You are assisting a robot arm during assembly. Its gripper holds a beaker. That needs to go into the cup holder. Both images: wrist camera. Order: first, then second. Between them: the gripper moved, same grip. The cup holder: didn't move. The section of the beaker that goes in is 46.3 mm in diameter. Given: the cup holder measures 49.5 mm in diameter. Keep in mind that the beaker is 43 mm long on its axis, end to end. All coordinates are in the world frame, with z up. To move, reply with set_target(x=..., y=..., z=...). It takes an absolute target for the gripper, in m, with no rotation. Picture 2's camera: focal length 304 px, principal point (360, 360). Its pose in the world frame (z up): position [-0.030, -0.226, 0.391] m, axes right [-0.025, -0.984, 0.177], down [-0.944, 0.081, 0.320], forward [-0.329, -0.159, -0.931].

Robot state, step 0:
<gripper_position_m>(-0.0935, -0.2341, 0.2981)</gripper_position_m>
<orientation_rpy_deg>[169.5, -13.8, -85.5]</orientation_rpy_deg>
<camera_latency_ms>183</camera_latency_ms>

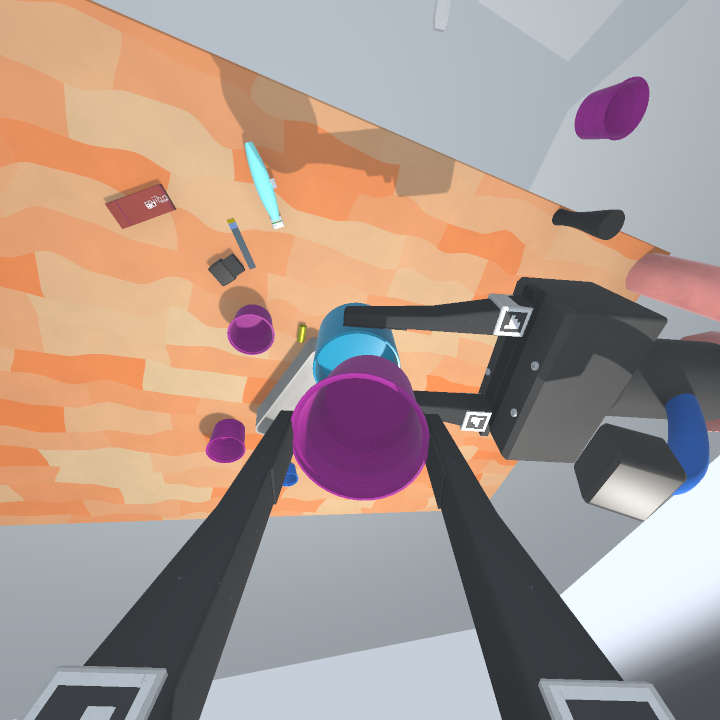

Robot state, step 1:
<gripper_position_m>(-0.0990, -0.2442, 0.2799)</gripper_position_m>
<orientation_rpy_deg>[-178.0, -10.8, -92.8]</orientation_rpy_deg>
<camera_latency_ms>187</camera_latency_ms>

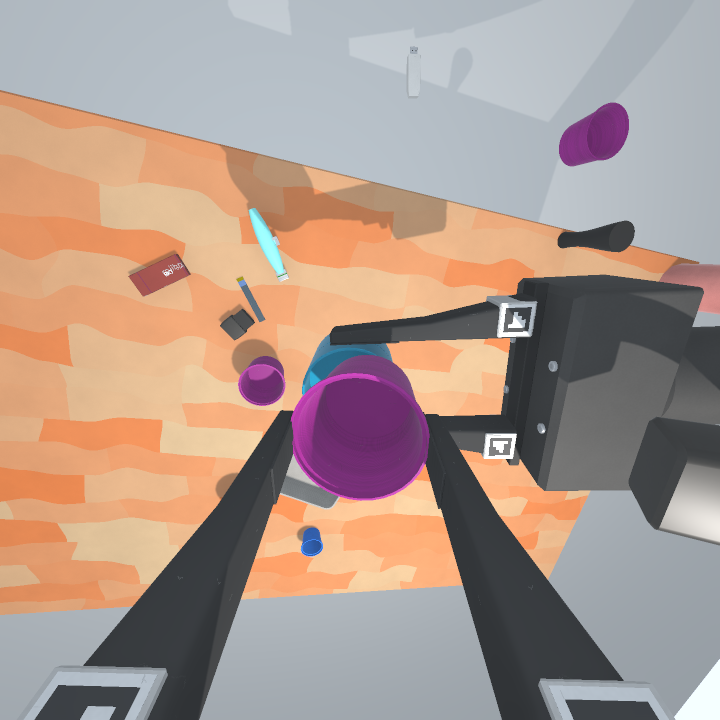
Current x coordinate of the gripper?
-0.0990 m
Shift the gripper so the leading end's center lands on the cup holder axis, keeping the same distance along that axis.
set_target(x=-0.0993, y=-0.2349, z=0.2781)
